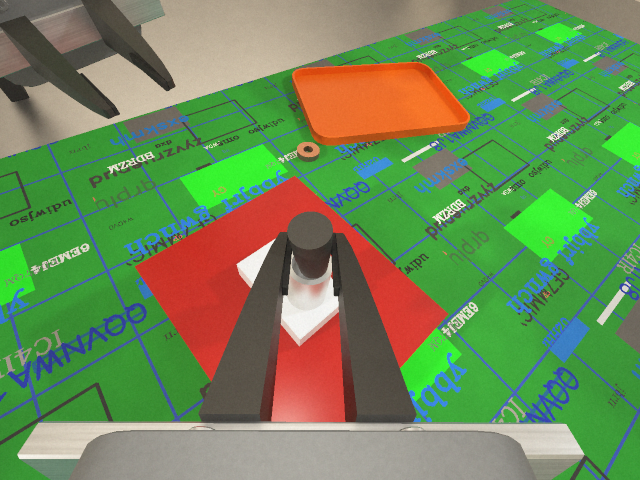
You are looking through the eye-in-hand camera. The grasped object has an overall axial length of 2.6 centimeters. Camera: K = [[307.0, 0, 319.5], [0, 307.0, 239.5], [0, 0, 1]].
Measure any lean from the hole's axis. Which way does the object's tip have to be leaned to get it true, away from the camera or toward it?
Toward
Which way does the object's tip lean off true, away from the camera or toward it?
Away
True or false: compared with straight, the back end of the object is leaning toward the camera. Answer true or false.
true
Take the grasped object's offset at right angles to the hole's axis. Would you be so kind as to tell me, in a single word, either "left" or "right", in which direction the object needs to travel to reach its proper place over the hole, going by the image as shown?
left
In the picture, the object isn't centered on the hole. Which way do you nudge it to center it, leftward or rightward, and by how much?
Leftward, 1.6 mm
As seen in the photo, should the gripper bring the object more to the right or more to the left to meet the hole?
It should bring it more to the left.
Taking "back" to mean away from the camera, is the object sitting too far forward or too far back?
too far forward
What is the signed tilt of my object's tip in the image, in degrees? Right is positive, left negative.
6°
